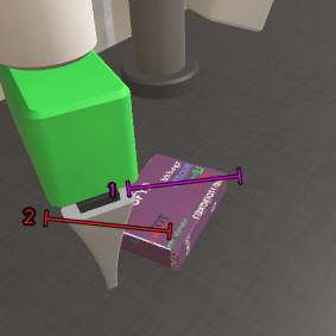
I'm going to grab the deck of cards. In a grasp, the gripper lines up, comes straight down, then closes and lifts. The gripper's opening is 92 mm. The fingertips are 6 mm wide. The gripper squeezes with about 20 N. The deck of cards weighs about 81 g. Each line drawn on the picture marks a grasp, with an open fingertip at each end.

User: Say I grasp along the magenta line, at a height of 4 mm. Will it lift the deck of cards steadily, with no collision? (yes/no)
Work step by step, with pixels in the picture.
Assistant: Open fingertips: (128, 189) and (239, 175)
Way in: clear.
The fingers overlap it by 14 mm from their tips.
They meet a corner or a slope.
That's too steep for friction to hold.
Answer: no
